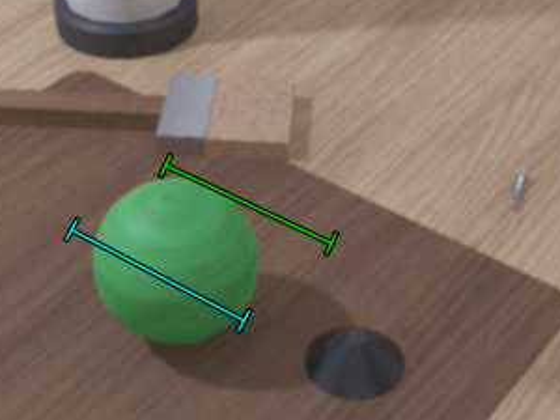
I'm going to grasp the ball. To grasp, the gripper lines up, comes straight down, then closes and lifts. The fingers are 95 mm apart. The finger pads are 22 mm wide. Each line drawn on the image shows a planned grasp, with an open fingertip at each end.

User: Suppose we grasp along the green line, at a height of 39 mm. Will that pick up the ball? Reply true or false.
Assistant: false
